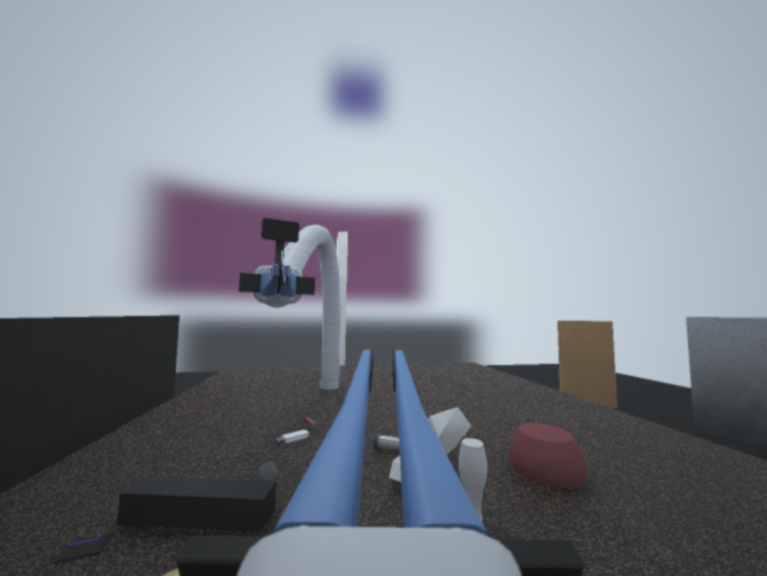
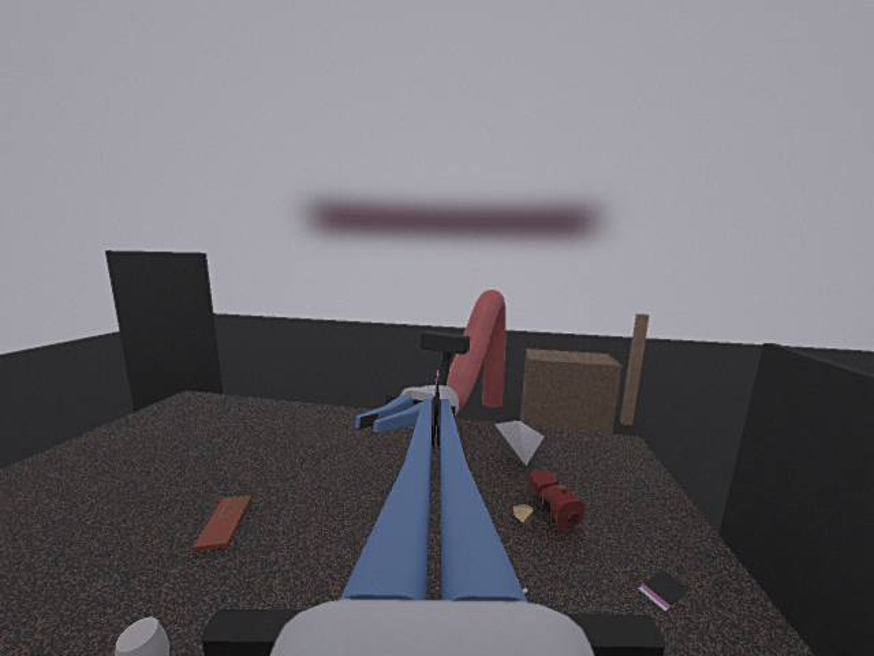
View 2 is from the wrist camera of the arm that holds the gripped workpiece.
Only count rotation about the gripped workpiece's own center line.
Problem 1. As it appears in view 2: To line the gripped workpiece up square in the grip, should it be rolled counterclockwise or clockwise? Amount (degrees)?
7° counterclockwise
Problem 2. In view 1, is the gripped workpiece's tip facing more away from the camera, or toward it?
toward
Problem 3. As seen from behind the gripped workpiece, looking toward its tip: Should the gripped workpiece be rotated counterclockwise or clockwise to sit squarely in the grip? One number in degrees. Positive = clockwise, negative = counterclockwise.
-7
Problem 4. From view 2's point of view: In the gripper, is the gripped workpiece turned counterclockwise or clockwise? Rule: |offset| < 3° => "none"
clockwise
